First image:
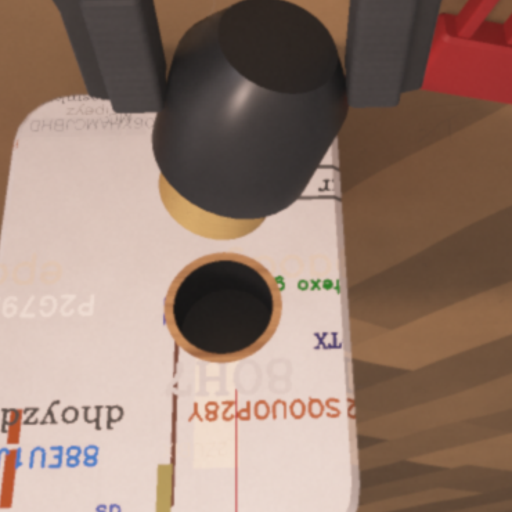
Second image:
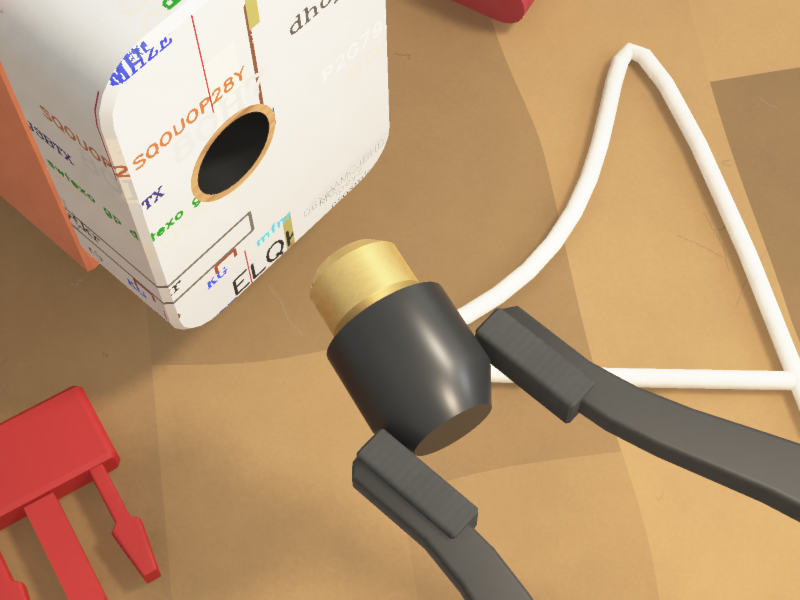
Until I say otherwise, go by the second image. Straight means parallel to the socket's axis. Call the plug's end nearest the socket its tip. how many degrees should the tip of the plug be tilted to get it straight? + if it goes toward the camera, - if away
+3°
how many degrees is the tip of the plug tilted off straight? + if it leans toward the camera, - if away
-3°
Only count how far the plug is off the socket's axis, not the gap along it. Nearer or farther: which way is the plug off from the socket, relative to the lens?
Farther
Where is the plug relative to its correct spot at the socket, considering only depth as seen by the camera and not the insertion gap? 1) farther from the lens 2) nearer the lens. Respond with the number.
1
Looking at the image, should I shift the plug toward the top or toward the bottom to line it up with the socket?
Shift it toward the top of the image.
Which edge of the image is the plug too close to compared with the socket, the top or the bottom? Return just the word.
bottom
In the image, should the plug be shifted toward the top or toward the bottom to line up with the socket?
Toward the top
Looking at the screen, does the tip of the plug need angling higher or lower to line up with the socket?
Lower
